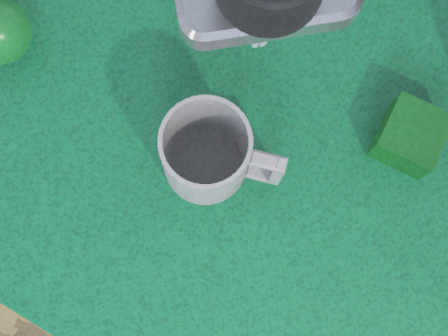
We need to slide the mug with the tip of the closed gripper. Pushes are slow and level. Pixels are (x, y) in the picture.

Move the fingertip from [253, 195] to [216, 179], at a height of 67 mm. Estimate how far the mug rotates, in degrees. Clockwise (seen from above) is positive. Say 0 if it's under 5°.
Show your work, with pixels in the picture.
In the picture, it goes mostly left.
The center of mass is at [213, 156].
The push's line passes below the center of mass.
Pushing left, below the center of mass, turns it clockwise.
Answer: 25
